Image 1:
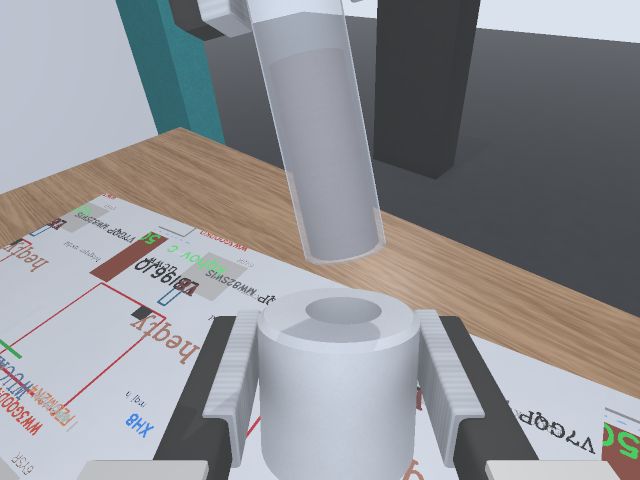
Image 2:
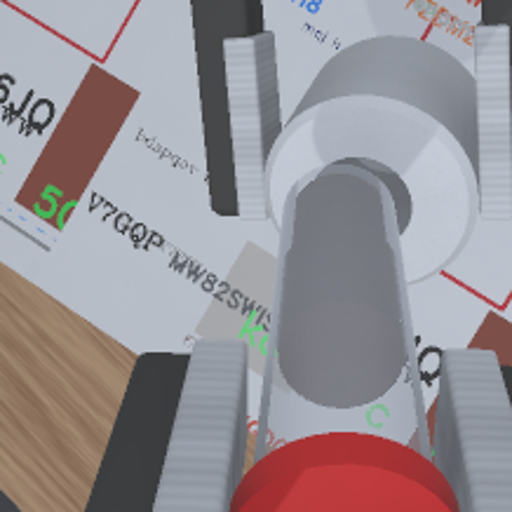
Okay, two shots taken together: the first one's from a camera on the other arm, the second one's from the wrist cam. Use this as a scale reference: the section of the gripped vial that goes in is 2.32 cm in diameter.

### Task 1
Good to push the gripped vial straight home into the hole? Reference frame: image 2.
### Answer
No. Tilt the gripped vial's tail end 9.8° left and 7.4° away from the camera, pivoting on its leading end. Move the gripped vial 3.5 mm right and 7.4 mm away from the camera. Then slide it straight in.
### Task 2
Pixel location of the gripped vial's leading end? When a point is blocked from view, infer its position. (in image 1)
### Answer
[345, 252]
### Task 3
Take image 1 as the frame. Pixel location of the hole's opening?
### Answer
[343, 309]
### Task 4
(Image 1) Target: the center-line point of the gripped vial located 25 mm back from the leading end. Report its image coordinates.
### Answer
[327, 165]
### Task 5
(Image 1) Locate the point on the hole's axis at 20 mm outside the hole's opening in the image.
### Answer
[344, 247]
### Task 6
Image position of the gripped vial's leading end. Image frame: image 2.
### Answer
[339, 214]
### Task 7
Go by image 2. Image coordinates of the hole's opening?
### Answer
[360, 204]
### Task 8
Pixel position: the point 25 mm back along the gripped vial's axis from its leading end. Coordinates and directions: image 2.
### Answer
[339, 272]
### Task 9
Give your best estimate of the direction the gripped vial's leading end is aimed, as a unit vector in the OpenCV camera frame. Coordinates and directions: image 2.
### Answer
[0.01, -0.37, 0.93]
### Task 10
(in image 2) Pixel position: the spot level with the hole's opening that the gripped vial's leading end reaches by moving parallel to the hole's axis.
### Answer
[356, 171]
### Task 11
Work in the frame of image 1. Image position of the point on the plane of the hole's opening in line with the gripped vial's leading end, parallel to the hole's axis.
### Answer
[344, 319]
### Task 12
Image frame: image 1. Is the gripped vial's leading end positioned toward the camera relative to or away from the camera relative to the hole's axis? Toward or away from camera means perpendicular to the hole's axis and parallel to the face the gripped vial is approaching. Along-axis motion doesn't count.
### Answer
toward
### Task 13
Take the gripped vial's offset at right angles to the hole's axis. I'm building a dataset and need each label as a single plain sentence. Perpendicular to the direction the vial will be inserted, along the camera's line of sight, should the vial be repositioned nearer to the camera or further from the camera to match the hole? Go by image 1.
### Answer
It should be repositioned further from the camera.
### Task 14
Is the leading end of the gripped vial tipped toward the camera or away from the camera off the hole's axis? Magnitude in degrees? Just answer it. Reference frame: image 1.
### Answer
3.2° away
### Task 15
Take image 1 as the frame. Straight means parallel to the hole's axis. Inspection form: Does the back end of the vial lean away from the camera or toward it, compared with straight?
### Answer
The back end leans 3.2° toward the camera.
